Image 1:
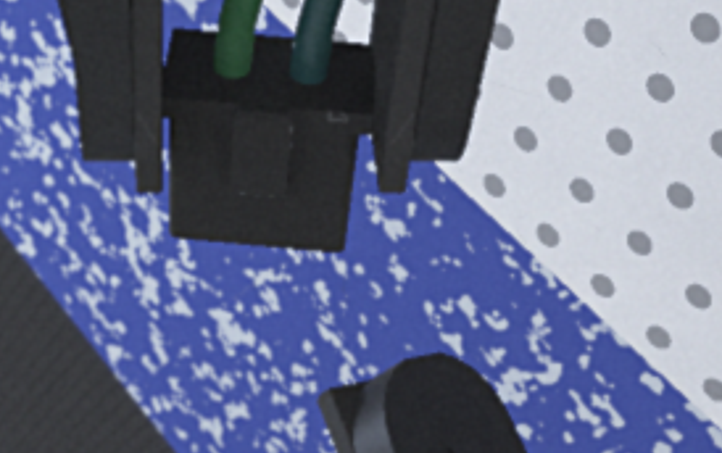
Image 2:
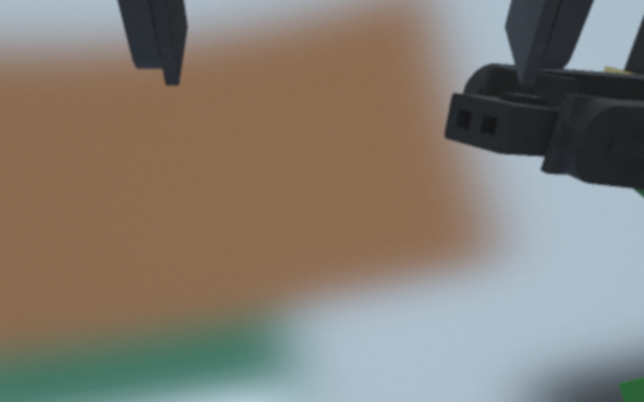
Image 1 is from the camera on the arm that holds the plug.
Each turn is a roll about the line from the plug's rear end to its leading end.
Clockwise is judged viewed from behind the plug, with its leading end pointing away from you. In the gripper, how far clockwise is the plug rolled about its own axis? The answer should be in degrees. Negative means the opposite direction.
7
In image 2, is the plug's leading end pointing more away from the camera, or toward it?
toward
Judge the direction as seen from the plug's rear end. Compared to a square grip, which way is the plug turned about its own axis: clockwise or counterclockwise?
clockwise
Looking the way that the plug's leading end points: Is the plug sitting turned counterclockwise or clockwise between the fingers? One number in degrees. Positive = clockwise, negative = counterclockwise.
7
